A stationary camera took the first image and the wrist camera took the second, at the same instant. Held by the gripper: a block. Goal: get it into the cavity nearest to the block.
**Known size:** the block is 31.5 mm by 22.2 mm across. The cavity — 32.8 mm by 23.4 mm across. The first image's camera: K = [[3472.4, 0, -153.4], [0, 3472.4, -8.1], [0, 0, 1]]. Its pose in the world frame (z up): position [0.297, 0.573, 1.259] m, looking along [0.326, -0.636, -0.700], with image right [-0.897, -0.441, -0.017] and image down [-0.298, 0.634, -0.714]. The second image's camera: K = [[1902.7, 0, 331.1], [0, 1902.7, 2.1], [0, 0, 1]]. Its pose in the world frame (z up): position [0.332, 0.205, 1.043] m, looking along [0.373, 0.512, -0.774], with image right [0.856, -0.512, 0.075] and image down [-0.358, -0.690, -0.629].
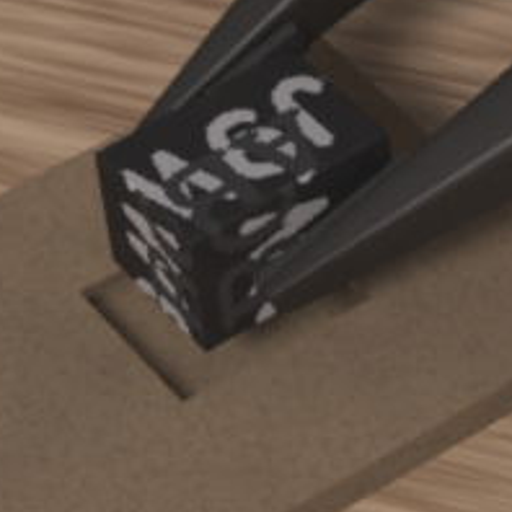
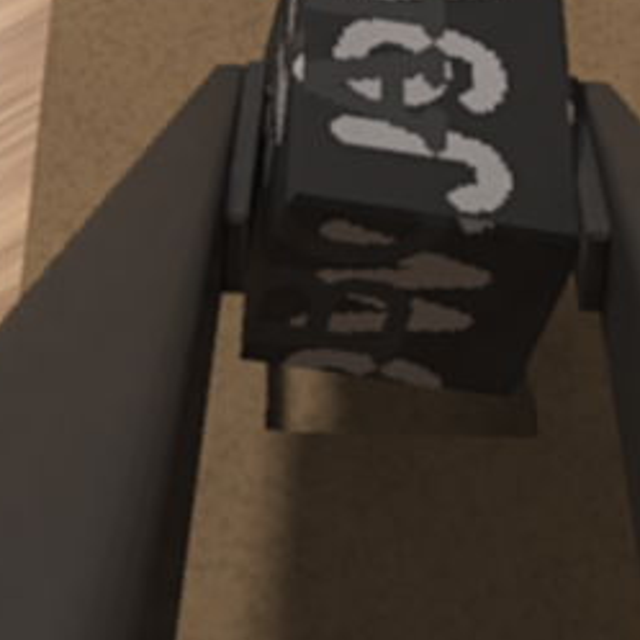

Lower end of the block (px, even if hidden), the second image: (376, 227)
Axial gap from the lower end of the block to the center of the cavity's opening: 10 mm
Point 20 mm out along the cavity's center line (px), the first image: (234, 196)
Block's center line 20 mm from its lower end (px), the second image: (432, 72)
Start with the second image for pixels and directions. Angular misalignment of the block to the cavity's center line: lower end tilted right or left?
Left
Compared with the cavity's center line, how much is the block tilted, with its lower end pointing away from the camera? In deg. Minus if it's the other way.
-7
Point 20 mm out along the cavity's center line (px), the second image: (421, 141)
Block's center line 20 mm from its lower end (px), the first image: (240, 147)
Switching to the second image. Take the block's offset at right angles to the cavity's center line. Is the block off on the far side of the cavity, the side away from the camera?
No
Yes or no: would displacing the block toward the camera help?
No
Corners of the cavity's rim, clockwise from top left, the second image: (270, 116), (512, 125), (538, 438), (265, 430)
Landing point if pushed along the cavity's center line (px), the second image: (366, 287)
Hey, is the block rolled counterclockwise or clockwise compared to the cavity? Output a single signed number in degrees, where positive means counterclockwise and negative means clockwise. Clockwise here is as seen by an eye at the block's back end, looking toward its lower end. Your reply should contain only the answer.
-3
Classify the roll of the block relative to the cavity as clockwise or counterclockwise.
Clockwise
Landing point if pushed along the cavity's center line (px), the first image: (250, 301)
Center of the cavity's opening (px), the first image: (225, 294)
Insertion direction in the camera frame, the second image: [-0.07, 0.63, 0.77]
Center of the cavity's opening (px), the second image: (396, 268)
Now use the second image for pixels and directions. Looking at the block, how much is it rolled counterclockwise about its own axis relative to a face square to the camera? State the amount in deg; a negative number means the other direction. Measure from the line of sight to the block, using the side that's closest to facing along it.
15
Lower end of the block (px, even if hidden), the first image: (255, 253)
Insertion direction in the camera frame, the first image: [0.02, 0.71, 0.70]
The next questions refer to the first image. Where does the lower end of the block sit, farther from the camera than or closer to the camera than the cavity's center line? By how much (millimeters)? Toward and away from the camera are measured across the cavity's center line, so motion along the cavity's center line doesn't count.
Closer, 1 mm
